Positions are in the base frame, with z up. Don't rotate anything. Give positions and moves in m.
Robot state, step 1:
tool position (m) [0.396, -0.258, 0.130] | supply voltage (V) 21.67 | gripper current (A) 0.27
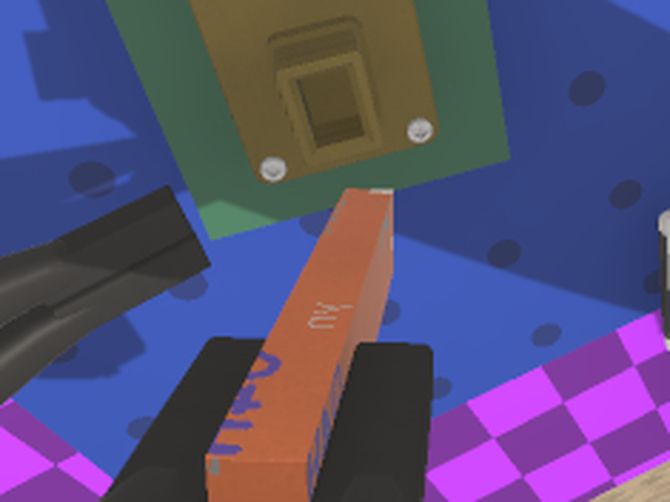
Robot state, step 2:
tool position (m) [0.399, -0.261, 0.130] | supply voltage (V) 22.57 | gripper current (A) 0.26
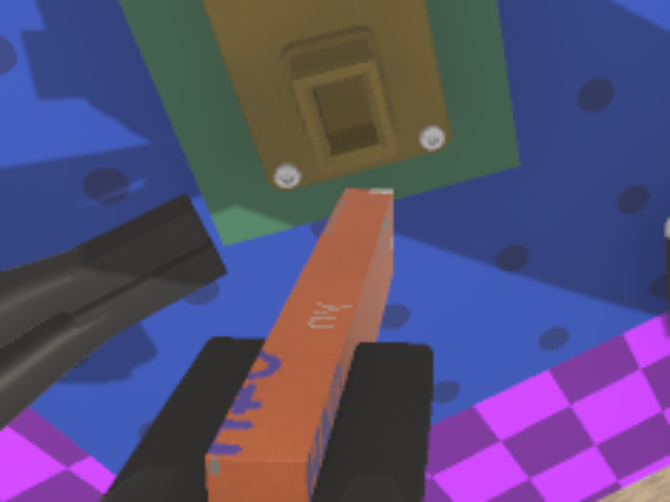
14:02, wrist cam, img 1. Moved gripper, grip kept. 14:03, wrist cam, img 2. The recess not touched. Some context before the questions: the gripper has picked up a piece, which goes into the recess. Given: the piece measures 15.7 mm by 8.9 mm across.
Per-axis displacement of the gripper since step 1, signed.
[0.003, -0.003, 0.000]
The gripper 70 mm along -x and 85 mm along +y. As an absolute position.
[0.329, -0.176, 0.130]
